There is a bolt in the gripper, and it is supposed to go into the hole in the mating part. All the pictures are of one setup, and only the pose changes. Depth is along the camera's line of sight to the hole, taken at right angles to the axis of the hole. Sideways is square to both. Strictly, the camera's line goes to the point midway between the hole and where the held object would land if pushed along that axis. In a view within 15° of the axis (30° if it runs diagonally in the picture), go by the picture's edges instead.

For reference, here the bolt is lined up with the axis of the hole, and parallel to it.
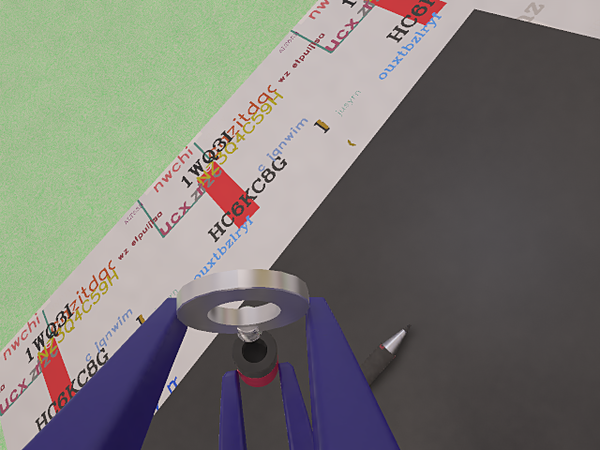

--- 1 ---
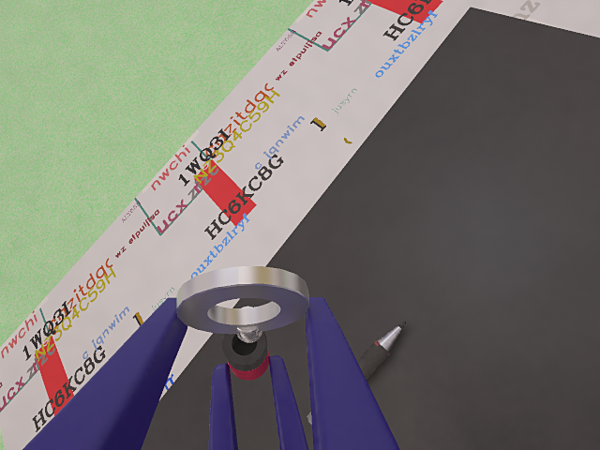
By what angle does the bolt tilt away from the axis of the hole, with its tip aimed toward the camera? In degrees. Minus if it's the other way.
2
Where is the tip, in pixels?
[249, 330]
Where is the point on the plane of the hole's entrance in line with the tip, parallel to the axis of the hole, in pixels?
[254, 350]
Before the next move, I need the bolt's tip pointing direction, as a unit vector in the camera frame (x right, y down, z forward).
[-0.02, 0.52, 0.86]

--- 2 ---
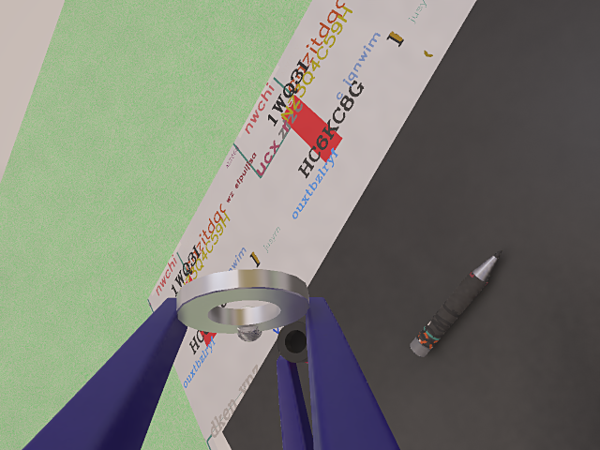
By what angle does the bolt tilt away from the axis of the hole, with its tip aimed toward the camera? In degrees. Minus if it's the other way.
-15
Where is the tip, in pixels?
[249, 329]
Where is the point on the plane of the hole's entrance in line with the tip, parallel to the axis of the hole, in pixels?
[292, 337]
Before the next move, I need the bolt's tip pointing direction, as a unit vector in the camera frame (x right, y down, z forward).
[-0.02, 0.49, 0.87]

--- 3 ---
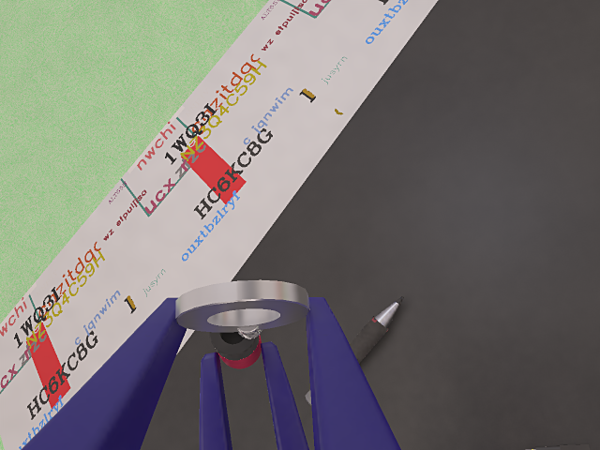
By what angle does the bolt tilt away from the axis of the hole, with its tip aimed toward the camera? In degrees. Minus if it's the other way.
-3
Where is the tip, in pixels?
[250, 326]
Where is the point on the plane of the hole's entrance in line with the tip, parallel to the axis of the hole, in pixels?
[252, 333]
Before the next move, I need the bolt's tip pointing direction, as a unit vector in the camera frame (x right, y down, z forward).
[-0.02, 0.40, 0.92]

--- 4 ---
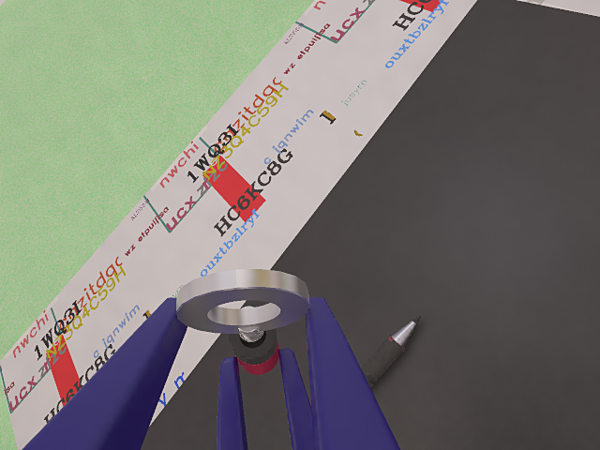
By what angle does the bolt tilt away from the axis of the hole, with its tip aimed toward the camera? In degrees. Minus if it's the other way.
0
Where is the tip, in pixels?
[251, 329]
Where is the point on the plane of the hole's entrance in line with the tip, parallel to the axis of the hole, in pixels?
[255, 342]
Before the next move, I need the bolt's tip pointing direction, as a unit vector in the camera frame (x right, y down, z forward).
[0.00, 0.49, 0.87]

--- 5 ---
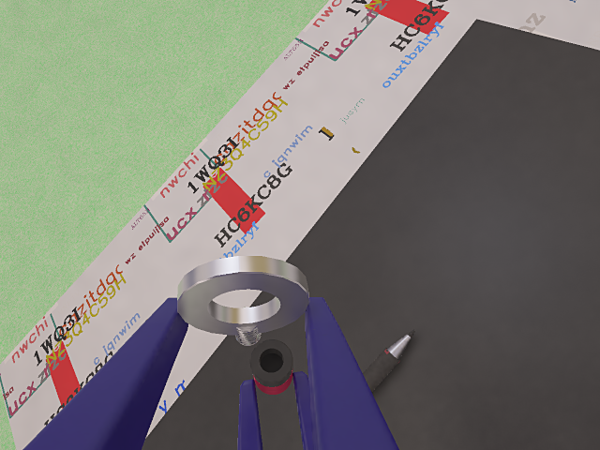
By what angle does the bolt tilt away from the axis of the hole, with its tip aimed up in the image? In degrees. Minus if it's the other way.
-8
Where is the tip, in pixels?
[248, 334]
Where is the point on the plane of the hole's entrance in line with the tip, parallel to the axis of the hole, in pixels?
[255, 361]
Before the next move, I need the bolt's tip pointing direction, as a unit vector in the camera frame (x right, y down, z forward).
[-0.03, 0.60, 0.80]
